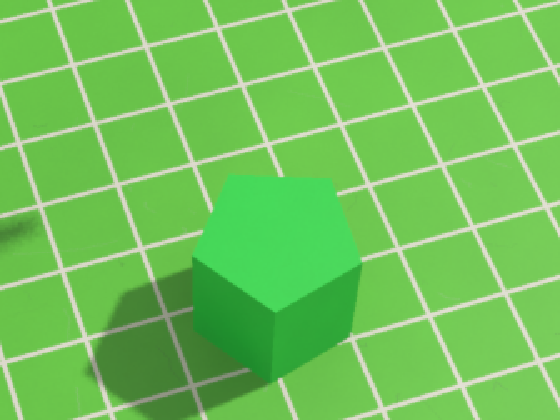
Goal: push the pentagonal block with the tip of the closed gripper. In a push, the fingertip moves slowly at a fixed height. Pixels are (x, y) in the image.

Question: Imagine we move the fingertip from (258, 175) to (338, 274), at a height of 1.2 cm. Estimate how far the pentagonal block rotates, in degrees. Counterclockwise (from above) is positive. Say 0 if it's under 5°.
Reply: -40
